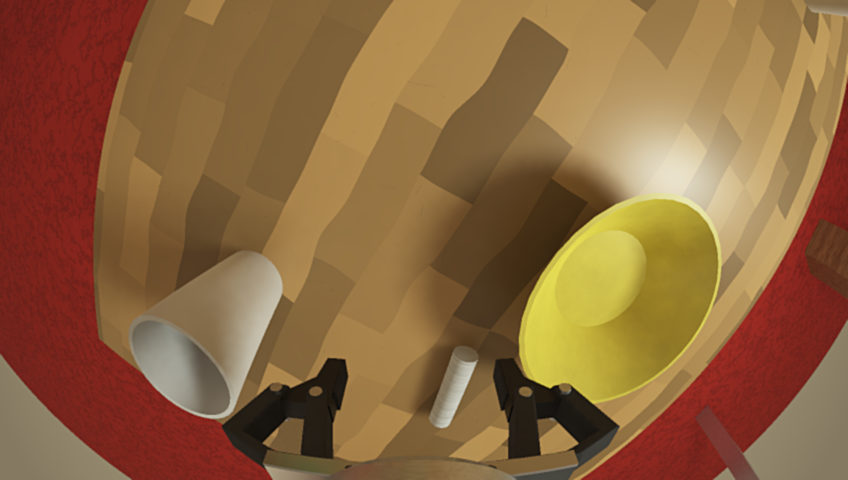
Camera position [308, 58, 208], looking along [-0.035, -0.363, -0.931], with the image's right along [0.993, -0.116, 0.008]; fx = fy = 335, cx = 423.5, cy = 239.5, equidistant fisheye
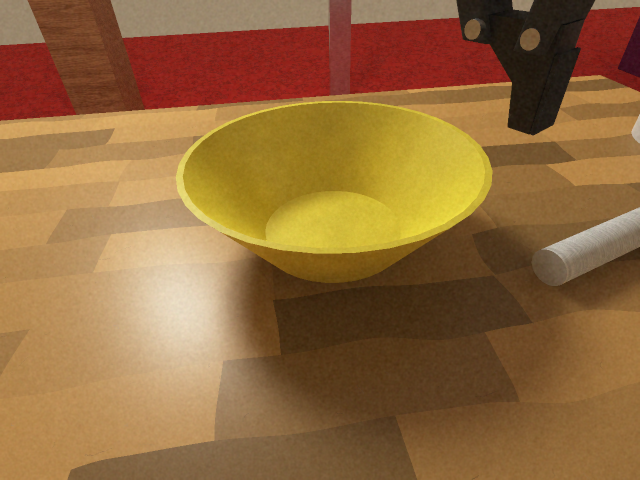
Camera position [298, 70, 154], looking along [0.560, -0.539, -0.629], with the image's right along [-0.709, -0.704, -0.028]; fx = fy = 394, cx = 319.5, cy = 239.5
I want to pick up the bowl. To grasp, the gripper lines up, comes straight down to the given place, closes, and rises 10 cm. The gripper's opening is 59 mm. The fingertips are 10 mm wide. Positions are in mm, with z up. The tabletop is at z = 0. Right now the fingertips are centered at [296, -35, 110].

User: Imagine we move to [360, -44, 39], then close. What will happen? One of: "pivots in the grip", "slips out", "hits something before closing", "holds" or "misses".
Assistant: pivots in the grip

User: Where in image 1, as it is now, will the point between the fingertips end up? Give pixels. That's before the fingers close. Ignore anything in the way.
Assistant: [527, 285]

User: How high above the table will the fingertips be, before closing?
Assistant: 39 mm

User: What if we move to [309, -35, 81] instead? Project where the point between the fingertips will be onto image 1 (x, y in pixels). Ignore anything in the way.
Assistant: [447, 324]

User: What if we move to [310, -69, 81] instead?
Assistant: [455, 375]
